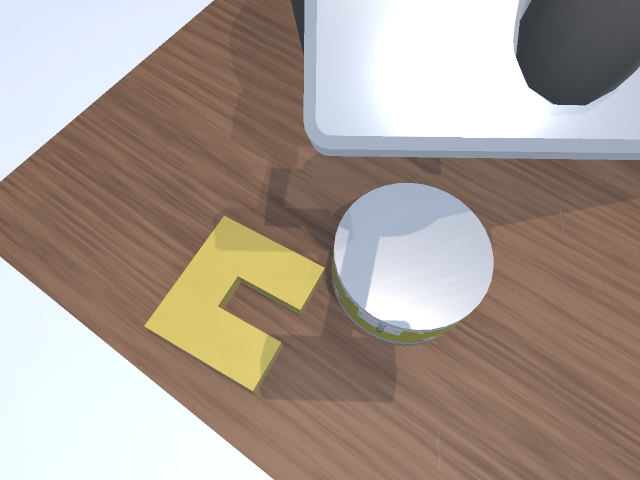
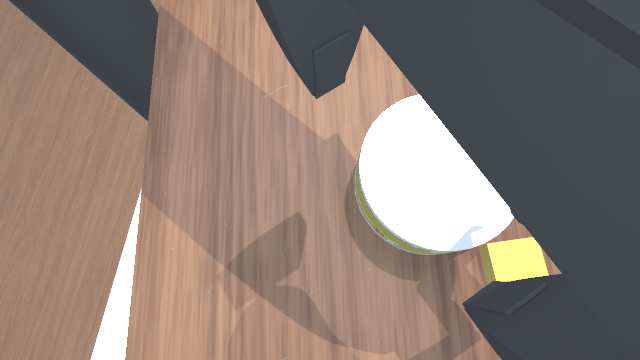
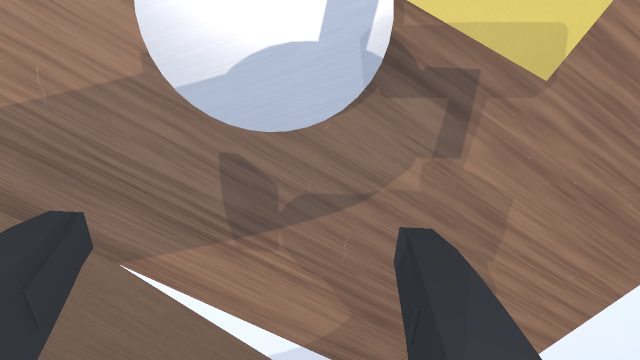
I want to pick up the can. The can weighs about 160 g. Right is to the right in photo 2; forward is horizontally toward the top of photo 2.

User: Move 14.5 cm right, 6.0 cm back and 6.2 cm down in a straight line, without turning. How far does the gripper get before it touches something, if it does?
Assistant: All the way
